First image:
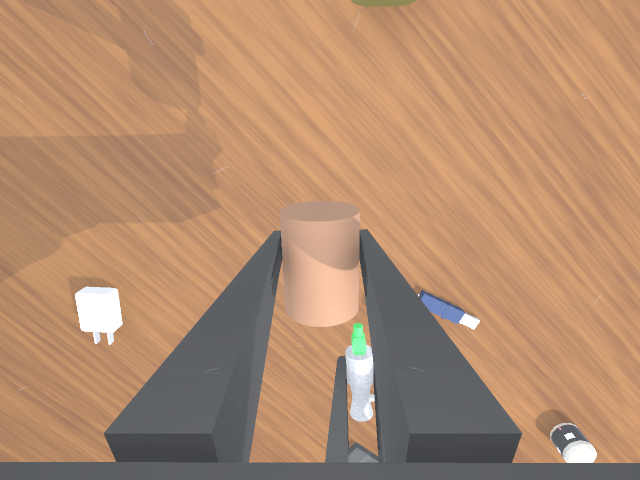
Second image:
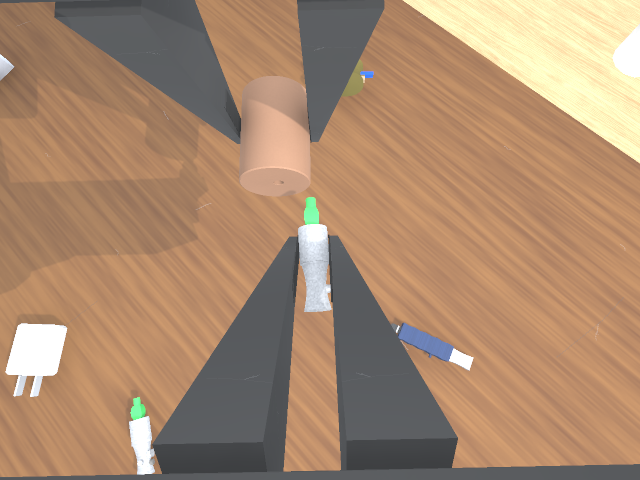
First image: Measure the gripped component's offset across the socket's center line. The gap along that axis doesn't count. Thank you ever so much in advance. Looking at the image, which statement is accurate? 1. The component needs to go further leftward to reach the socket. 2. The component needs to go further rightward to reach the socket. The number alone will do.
1
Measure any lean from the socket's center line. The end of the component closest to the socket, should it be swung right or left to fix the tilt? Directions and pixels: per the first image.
It should be swung right.
